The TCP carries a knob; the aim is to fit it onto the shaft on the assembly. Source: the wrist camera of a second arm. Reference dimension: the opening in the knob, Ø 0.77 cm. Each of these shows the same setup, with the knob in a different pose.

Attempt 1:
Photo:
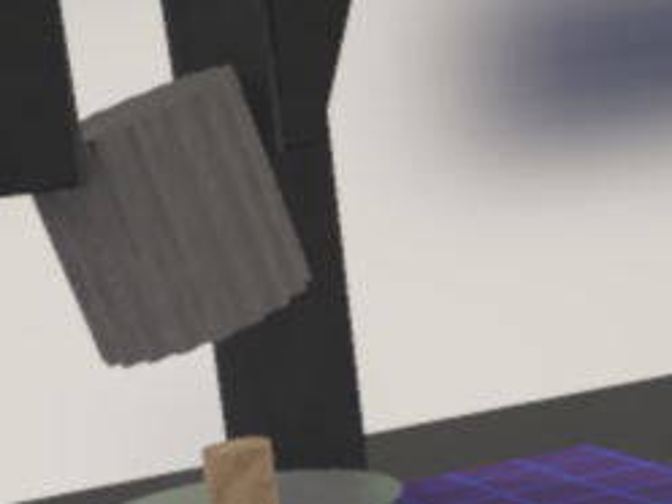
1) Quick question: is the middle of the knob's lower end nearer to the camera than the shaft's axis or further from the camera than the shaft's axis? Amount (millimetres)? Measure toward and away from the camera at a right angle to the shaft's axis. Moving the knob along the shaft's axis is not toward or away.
Nearer, 0.9 mm
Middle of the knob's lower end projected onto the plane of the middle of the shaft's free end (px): (223, 448)

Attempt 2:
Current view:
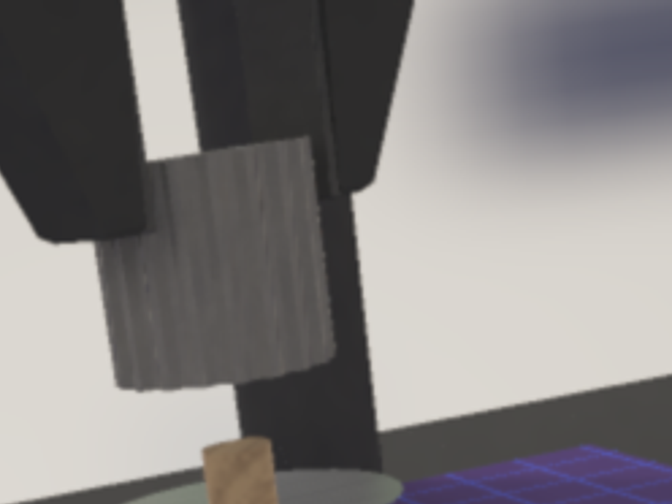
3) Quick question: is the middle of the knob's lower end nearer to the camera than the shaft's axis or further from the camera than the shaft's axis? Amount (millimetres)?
0.0 mm
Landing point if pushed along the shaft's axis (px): (235, 445)

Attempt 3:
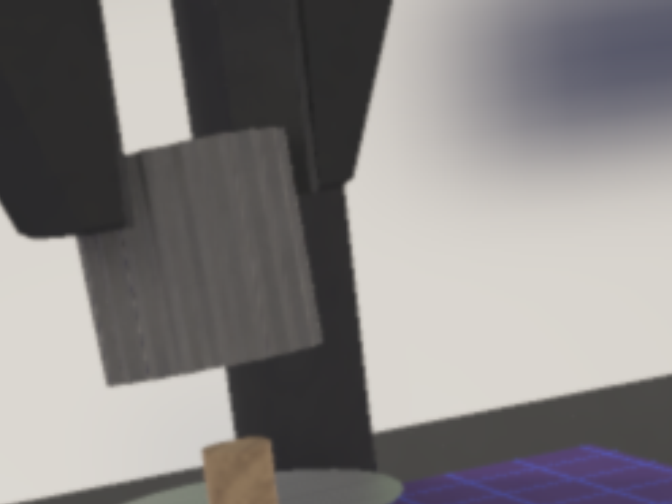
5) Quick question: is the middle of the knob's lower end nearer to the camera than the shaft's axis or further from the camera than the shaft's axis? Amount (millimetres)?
Further, 1.1 mm
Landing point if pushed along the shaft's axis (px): (225, 445)

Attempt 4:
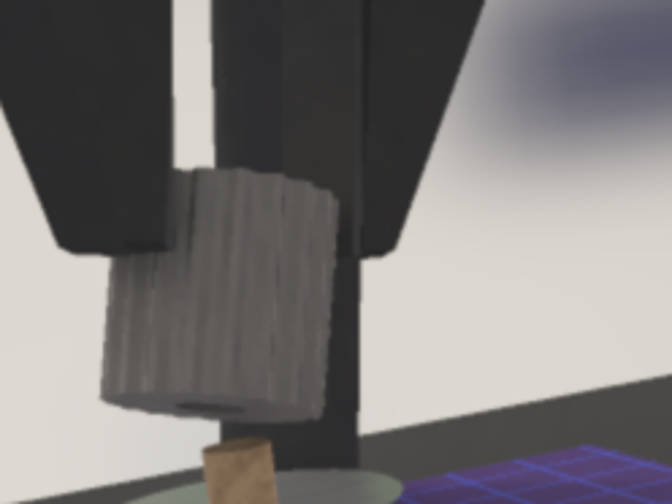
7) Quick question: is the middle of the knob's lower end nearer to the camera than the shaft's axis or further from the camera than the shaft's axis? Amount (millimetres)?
Nearer, 2.8 mm
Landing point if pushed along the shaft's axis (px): (217, 452)

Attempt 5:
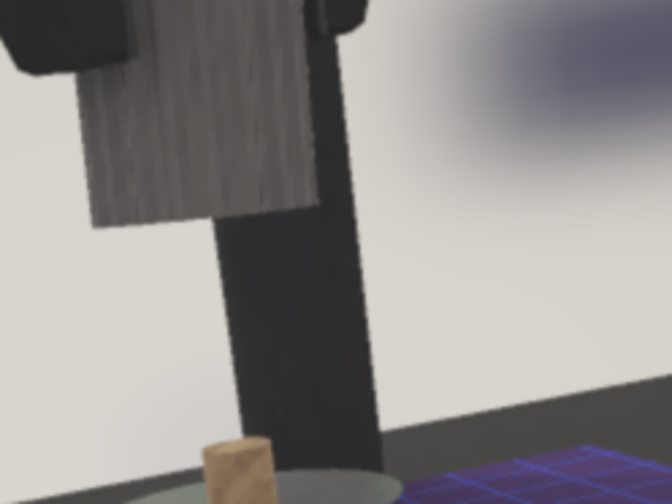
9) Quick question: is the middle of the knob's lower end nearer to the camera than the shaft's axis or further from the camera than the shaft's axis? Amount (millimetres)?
0.0 mm
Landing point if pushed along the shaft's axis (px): (236, 445)

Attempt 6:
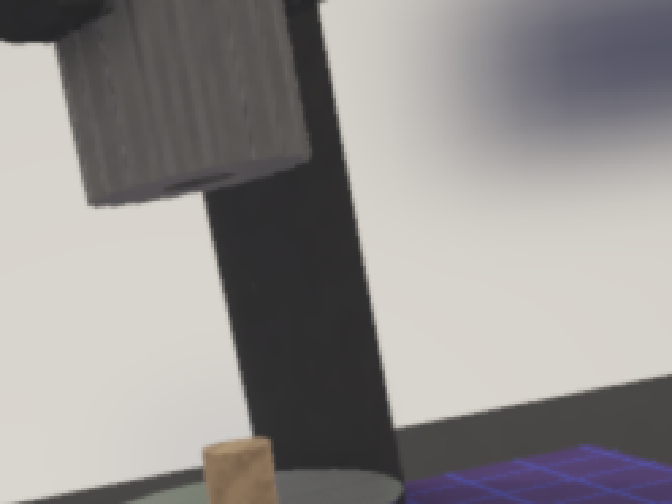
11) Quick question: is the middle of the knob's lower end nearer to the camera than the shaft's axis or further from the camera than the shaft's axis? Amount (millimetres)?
0.0 mm
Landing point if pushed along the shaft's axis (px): (235, 445)

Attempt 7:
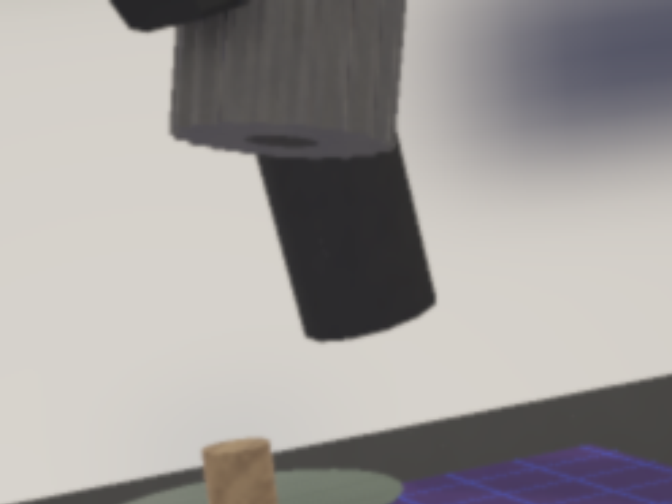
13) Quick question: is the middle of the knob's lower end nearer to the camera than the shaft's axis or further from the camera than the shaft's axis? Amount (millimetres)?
Further, 3.2 mm
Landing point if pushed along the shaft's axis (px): (316, 428)

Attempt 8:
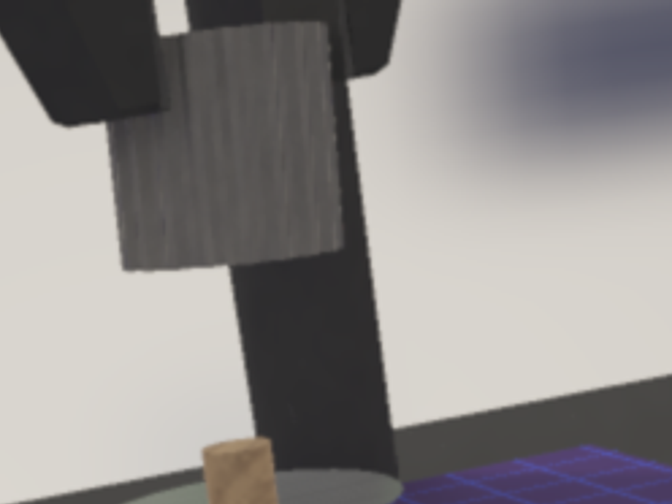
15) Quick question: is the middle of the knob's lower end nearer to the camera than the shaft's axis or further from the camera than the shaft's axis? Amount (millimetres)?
Further, 2.3 mm
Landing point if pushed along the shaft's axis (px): (256, 438)
